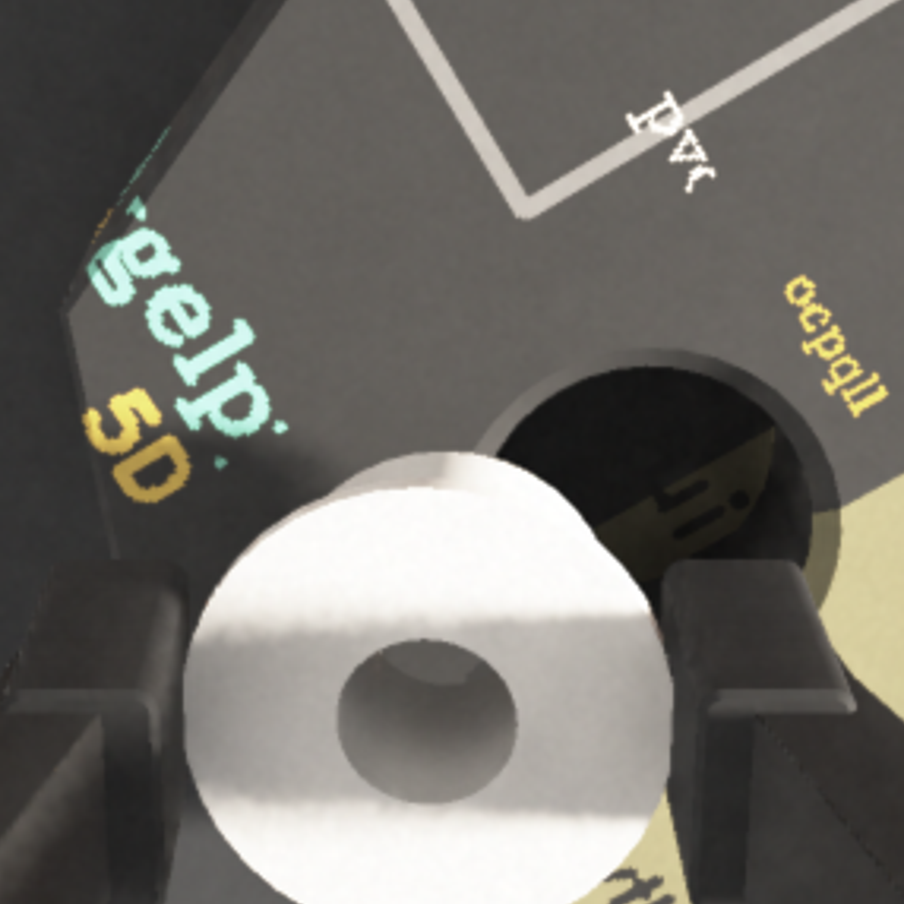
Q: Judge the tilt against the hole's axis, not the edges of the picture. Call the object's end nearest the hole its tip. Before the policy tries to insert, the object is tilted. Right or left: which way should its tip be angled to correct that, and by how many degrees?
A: Left, 5 degrees
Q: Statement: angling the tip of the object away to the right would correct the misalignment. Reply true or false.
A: false
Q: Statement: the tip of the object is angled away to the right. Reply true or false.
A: true
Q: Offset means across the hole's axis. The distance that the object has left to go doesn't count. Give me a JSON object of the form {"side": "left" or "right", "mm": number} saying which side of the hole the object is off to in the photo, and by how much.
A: {"side": "left", "mm": 15.1}
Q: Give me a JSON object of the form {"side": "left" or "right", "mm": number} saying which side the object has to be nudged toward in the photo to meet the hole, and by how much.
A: {"side": "right", "mm": 15.1}
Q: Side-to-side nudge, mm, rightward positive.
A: 15.1 mm
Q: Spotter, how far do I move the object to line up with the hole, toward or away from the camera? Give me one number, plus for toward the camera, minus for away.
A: +0.6 mm
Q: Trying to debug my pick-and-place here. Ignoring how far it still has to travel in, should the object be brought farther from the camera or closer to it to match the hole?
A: Closer
